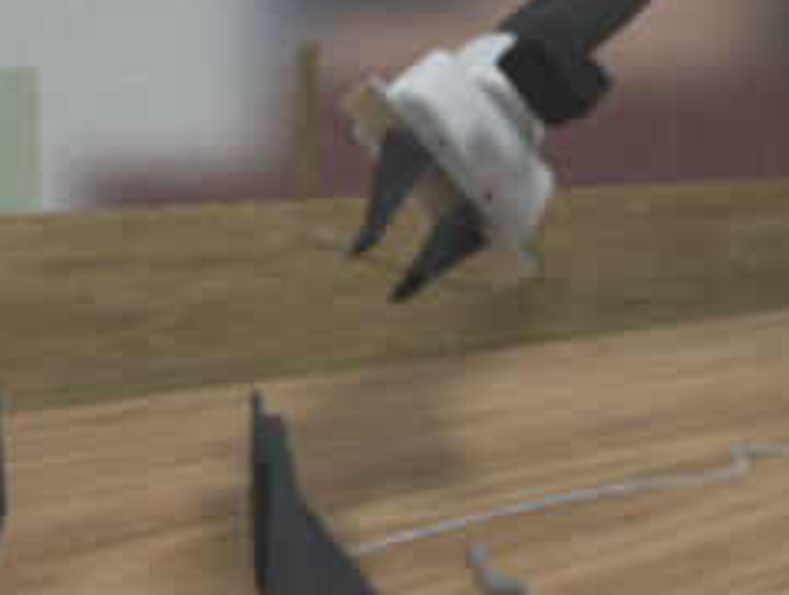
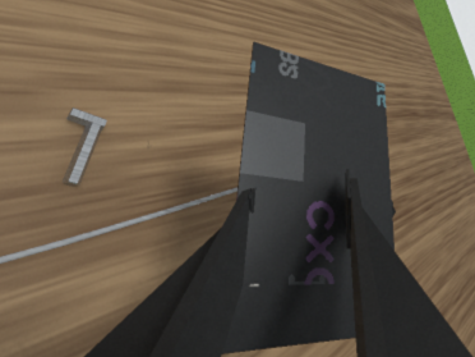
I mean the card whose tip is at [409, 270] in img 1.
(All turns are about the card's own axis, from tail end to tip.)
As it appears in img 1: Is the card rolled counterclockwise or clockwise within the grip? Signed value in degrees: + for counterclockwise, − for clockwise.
32
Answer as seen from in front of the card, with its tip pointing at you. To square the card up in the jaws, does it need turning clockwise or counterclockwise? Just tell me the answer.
Clockwise
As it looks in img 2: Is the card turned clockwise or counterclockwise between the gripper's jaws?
Clockwise
